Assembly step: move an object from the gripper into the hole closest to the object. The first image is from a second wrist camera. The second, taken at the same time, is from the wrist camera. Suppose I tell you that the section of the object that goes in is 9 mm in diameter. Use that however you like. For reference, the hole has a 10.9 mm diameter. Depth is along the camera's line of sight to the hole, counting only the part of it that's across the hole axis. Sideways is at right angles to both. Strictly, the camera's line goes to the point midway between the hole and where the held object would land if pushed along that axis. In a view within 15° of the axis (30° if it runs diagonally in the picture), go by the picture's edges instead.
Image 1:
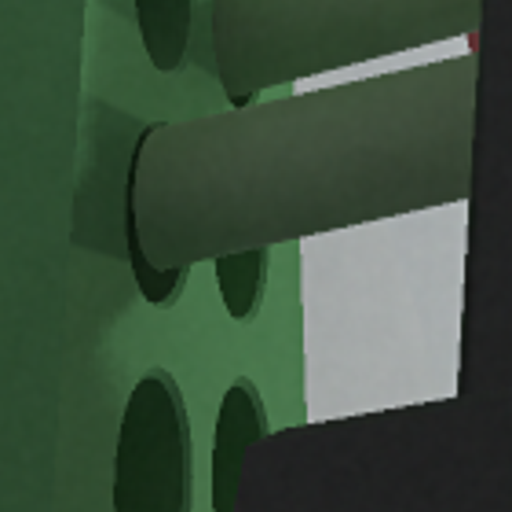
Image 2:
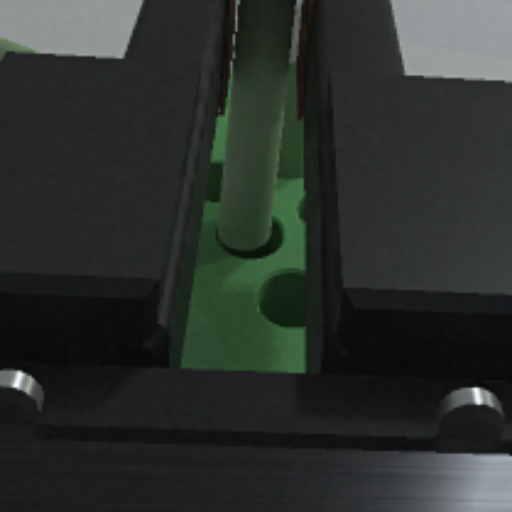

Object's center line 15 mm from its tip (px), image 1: (350, 152)
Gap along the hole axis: 0.3 mm
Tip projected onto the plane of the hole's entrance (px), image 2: (244, 232)
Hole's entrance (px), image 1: (162, 211)
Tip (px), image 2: (244, 230)
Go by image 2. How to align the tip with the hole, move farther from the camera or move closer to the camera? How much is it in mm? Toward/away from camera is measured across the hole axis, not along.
0.3 mm closer
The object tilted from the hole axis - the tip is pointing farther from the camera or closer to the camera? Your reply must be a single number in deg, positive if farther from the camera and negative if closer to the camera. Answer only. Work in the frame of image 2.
1
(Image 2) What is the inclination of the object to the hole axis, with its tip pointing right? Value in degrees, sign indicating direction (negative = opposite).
-1
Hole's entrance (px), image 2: (250, 233)
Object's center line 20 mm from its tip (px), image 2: (254, 127)
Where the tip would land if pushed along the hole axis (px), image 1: (157, 197)
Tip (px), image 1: (160, 197)
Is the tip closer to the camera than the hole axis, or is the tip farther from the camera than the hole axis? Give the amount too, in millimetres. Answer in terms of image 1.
0.7 mm closer
